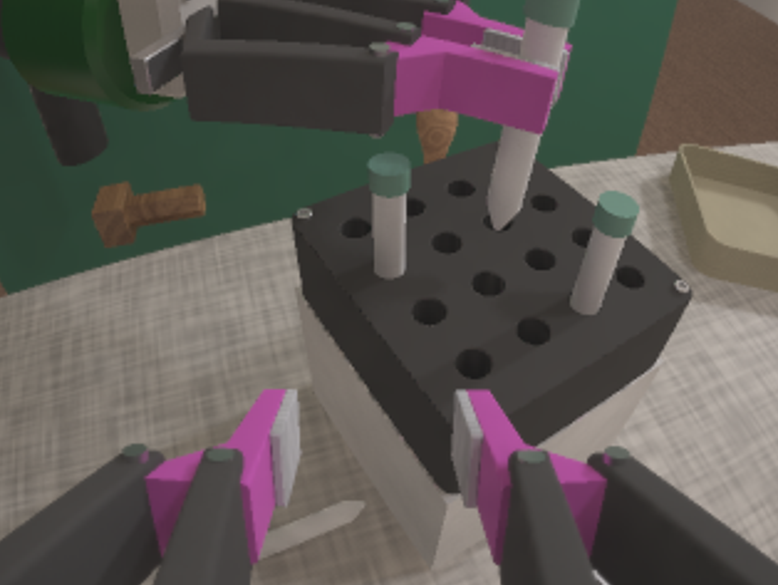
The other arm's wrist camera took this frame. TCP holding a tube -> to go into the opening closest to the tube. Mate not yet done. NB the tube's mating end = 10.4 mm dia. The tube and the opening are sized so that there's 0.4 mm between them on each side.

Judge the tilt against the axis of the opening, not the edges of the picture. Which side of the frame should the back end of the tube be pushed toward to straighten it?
Left
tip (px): x=497, y=227
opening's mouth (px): x=487, y=283
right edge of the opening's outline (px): x=503, y=286
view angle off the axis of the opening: 45°
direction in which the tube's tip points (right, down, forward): [-0.07, 0.63, 0.78]
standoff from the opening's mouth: 24.9 mm
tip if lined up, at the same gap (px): x=497, y=227
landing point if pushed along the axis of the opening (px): x=487, y=283
